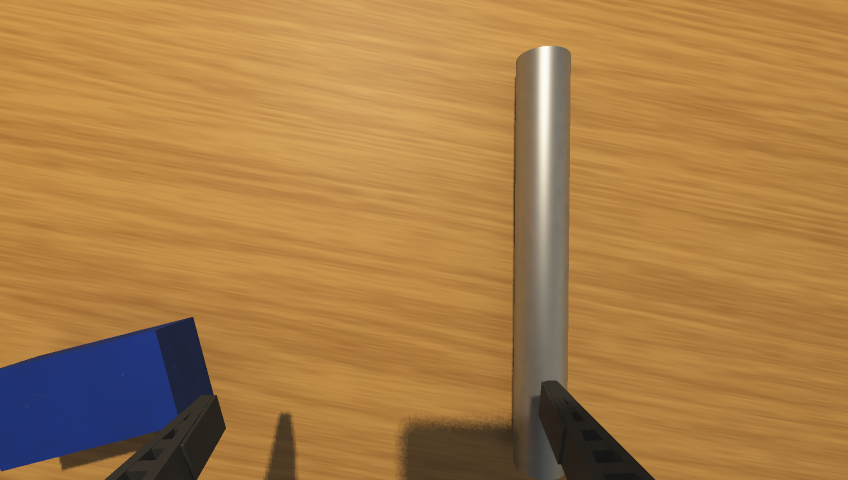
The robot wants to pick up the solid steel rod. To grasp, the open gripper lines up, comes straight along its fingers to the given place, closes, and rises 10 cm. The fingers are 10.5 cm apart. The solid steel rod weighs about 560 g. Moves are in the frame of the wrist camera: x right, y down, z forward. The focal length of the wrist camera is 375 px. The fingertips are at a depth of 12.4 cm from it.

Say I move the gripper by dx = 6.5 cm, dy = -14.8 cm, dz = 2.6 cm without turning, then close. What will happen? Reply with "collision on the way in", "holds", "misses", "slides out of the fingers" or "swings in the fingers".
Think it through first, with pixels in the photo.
Open fingertips: [420, 9] and [681, 2]
Their height above the table: 2.5 cm
Way in: clear.
Between the pads: nothing. They close 0.8 cm to the side of it.
Answer: misses

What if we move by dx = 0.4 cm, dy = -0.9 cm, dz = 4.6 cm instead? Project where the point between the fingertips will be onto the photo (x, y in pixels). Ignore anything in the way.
[402, 341]

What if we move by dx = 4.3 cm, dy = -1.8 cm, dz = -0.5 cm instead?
[514, 354]
